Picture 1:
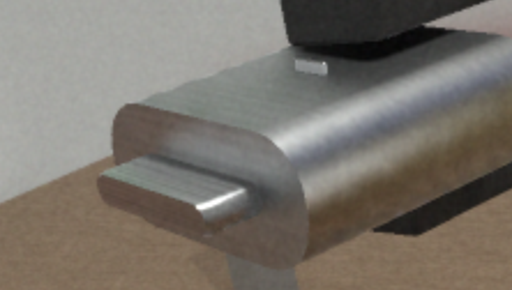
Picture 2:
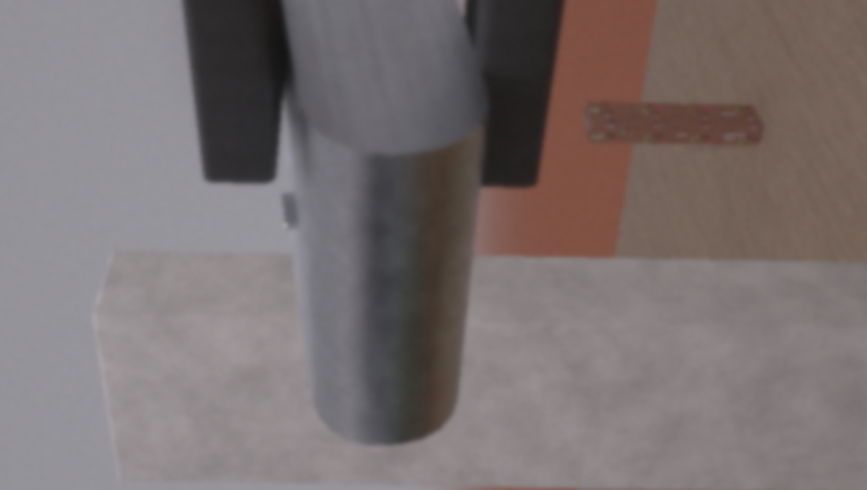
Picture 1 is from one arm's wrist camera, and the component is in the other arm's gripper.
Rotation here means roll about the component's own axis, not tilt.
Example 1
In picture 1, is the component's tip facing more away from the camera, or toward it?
Toward
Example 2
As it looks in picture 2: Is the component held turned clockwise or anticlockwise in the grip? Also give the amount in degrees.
9° anticlockwise
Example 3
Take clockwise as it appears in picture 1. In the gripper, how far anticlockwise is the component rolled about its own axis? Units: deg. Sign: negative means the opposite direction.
-9
